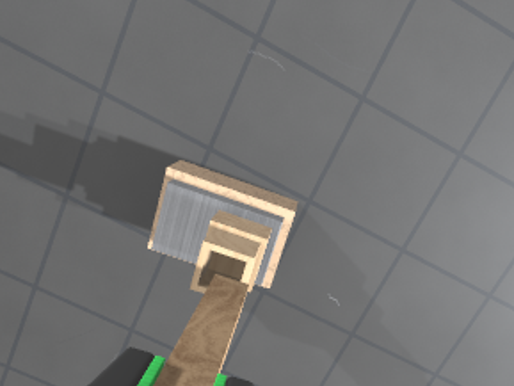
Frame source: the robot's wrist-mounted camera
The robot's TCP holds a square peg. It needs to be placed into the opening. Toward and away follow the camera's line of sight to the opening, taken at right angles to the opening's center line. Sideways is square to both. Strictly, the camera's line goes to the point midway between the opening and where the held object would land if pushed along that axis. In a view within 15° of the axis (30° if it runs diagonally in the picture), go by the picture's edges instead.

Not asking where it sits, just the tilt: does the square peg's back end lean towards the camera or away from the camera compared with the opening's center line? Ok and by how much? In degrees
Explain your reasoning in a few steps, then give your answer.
Tip at [227, 294]
50 mm back along its center line: [198, 361]
If it were straight, that would be at [196, 361]
The difference has a component of 1.0 px towards the camera
At about 3.36 px/mm, that's 1.0 / 3.36 = 0.3 mm
Its back end leans asin(0.3 / 50) = 0° that way
Answer: 0°

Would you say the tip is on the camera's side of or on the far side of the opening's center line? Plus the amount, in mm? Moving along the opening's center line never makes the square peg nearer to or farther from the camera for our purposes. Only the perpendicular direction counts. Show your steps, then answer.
Tip at [227, 294], opening at [221, 273]
Gap along the axis ≈ 0.2 mm
Pushed straight in, it lands at [227, 294]
Its miss has a component of 15.8 px away from the camera
Scale that way ≈ 2.69 px/mm
Offset = 15.8 / 2.69 = 5.9 mm
Answer: far side, 5.9 mm

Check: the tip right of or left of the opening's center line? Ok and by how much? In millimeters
right, 5.0 mm
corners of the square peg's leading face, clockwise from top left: [215, 273], [249, 284], [239, 315], [206, 304]
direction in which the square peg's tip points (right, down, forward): [-0.01, -0.38, 0.93]
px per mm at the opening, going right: 3.0
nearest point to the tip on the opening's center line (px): [221, 274]
